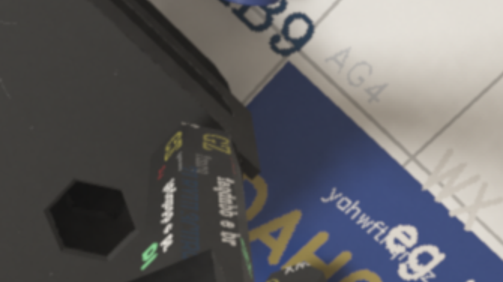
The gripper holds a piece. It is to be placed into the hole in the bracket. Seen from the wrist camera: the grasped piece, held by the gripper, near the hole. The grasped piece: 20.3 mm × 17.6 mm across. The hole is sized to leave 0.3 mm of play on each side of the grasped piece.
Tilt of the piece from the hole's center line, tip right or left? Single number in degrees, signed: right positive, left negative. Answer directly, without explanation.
0
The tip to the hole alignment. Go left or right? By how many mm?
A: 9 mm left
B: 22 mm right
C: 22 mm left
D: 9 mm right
C
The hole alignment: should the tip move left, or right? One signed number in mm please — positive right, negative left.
-22
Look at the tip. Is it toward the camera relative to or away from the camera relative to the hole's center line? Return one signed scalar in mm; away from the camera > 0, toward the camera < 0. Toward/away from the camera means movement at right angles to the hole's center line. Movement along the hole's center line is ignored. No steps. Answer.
-20
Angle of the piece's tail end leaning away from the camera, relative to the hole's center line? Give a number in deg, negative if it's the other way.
0
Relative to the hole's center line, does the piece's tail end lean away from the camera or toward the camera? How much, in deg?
0°
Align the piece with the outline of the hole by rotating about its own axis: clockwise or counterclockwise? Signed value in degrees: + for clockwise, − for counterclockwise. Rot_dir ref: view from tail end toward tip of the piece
2
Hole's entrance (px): (92,221)
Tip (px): (196,165)
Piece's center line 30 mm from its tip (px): (198,230)
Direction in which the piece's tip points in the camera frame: [-0.01, -0.59, 0.81]
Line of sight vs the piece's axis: 24°
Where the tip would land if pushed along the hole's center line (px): (196,152)
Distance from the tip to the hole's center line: 30 mm
